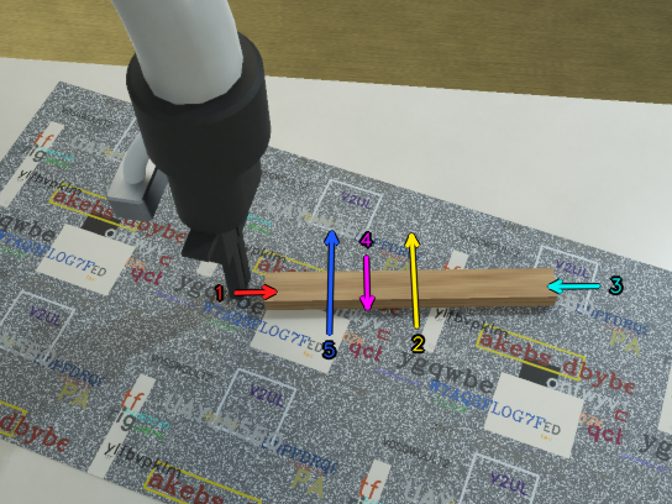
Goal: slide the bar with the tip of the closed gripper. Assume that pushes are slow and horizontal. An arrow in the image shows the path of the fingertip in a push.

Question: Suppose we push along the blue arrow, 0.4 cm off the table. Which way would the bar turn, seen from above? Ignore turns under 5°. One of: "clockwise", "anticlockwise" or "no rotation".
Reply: clockwise
